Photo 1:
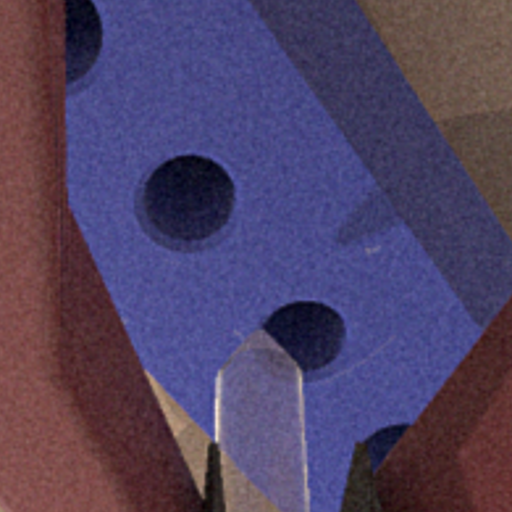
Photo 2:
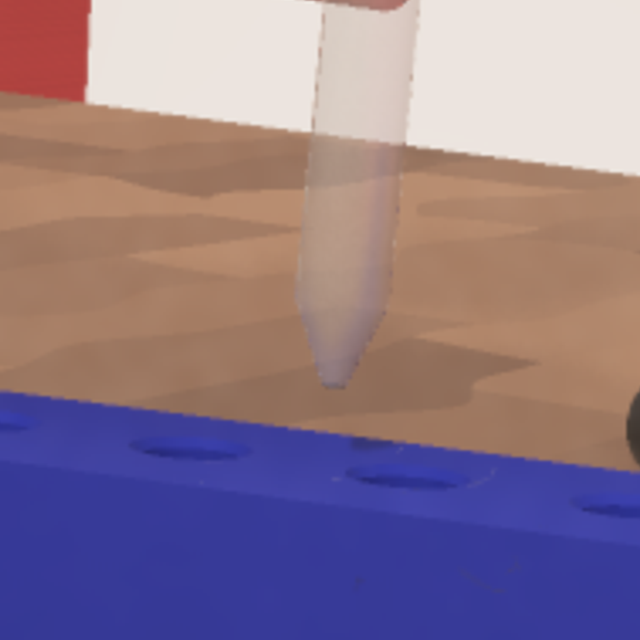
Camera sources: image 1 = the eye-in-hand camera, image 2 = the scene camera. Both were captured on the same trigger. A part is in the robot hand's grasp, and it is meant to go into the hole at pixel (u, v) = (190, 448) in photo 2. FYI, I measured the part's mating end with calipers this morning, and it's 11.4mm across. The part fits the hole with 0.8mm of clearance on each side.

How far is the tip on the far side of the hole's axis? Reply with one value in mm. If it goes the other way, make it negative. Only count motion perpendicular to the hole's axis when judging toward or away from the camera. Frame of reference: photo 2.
-7

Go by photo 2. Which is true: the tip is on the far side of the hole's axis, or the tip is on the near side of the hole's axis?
Near side

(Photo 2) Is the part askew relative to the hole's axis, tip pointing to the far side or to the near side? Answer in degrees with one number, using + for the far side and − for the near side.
-1

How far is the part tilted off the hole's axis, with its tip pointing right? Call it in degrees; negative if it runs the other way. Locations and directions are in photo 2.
-2

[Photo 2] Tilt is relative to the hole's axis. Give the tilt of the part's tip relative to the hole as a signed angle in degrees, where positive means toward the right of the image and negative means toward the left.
-2°
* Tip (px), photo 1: [257, 338]
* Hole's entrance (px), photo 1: [188, 203]
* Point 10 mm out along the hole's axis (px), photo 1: [182, 242]
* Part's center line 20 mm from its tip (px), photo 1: [259, 429]
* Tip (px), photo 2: [333, 386]
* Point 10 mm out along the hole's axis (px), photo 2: [195, 367]
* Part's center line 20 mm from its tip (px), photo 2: [350, 220]
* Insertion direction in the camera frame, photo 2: [-0.06, 0.96, 0.29]
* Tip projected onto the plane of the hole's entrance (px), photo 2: [328, 467]
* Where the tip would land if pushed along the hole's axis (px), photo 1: [260, 298]

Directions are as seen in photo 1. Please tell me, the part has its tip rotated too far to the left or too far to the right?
Too far to the left.

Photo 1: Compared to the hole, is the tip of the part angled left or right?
Left.
